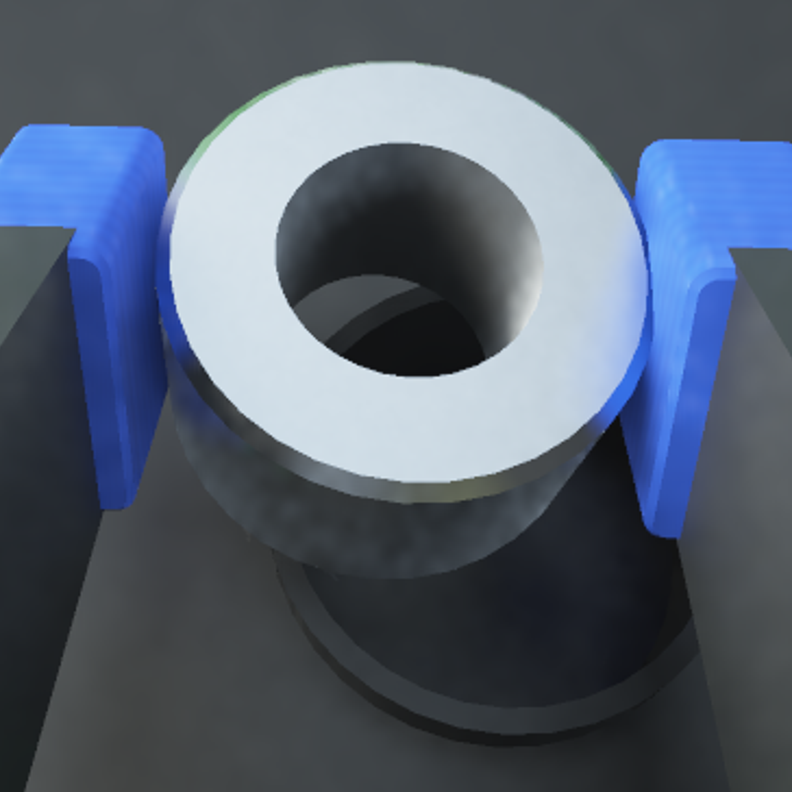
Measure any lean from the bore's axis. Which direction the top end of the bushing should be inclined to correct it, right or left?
It should be inclined to the left.

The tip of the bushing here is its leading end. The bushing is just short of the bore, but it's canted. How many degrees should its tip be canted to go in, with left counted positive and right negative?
-6°

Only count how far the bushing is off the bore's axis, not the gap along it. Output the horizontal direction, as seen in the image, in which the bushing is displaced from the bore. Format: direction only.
left

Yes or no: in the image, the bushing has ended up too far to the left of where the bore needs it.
Yes

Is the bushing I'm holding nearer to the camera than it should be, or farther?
It's farther than it should be.

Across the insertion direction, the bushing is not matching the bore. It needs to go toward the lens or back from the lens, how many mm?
Toward the lens, 5.3 mm.
